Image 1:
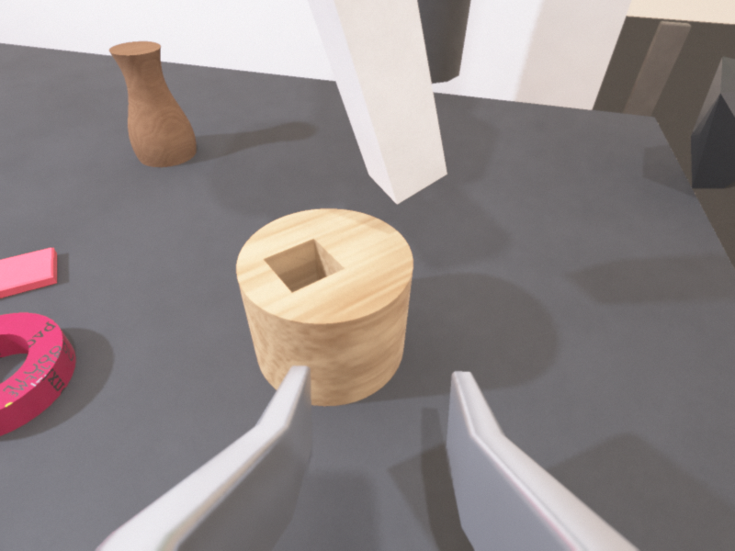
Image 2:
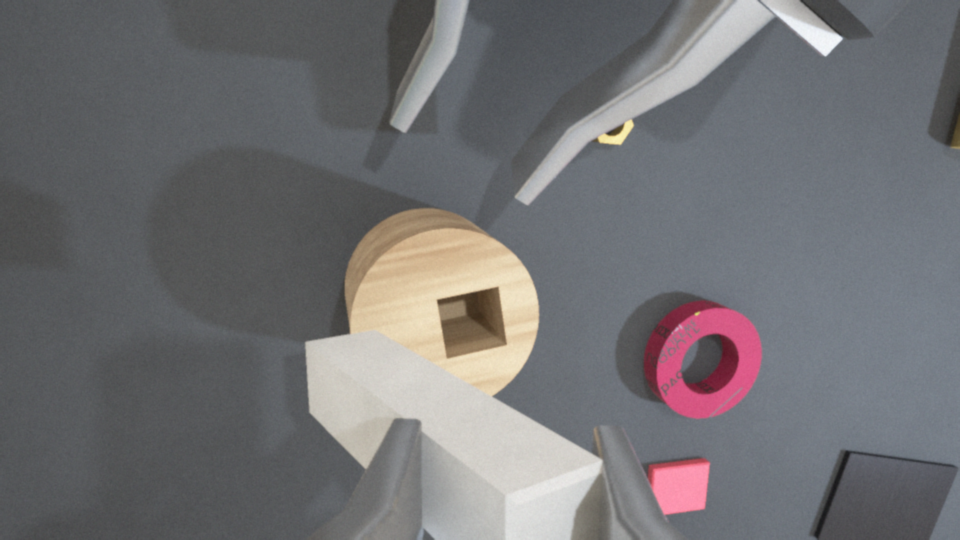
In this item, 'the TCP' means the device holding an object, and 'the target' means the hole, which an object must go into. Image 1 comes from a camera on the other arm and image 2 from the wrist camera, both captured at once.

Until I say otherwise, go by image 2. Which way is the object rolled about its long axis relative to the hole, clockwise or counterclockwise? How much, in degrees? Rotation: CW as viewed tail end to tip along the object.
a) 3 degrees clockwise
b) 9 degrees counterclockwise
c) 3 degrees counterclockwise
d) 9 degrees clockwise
d

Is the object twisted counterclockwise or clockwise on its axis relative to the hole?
clockwise
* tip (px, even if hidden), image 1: [407, 177]
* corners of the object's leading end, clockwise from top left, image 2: [308, 344], [368, 334], [371, 391], [312, 405]
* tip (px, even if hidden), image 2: [341, 369]
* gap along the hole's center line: 18.2 mm
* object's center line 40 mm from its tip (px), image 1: [373, 51]
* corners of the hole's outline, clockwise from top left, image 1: [263, 259], [313, 238], [345, 268], [291, 292]
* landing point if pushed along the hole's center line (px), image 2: [338, 344]
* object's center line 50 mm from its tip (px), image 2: [445, 448]
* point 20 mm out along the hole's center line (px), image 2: [490, 346]
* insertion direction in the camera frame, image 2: [-0.24, -0.24, 0.94]
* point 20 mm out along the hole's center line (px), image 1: [297, 207]
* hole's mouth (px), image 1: [303, 263]
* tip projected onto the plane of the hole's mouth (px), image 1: [403, 225]
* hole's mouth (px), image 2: [472, 322]

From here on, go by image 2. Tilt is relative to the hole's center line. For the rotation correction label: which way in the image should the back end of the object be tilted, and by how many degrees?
Left, 19°
